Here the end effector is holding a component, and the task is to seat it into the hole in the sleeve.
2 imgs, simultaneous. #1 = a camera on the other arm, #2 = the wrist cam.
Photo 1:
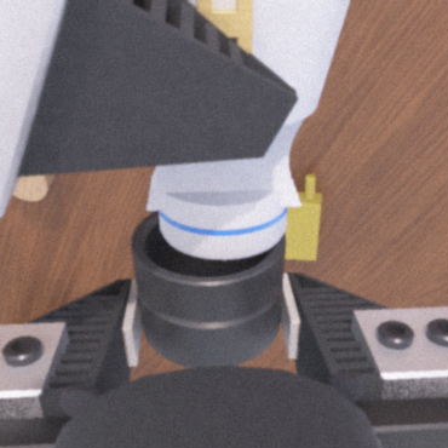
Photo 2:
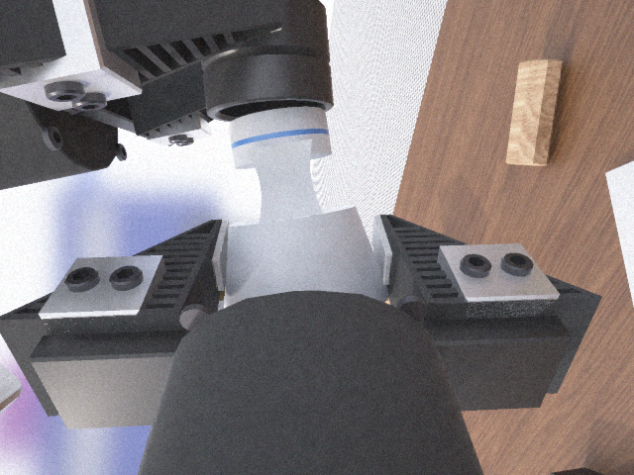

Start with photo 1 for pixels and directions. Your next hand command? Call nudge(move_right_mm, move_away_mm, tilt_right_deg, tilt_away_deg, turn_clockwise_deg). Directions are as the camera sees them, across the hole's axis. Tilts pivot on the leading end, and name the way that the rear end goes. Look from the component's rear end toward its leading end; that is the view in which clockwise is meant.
nudge(-3.0, -1.1, 0, -4, 0)

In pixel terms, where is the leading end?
[223, 227]

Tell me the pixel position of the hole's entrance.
[208, 235]

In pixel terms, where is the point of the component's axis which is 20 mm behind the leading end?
[221, 128]

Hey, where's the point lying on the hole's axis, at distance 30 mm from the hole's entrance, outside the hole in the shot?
[202, 81]

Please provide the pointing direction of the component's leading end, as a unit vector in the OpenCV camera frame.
[0.00, 0.82, 0.58]

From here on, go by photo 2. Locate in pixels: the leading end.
[276, 117]

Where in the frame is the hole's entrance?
[271, 112]

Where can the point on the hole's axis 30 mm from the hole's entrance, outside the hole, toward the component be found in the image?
[282, 233]

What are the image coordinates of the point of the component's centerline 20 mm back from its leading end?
[289, 196]

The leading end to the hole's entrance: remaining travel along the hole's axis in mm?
1 mm

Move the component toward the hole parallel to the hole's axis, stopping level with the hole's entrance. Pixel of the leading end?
[276, 114]

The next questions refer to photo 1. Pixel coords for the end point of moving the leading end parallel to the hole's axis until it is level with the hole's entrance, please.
[223, 232]

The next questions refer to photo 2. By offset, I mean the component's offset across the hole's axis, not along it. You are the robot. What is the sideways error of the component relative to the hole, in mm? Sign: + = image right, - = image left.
+1 mm

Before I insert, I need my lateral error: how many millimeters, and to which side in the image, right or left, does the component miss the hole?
1 mm, right
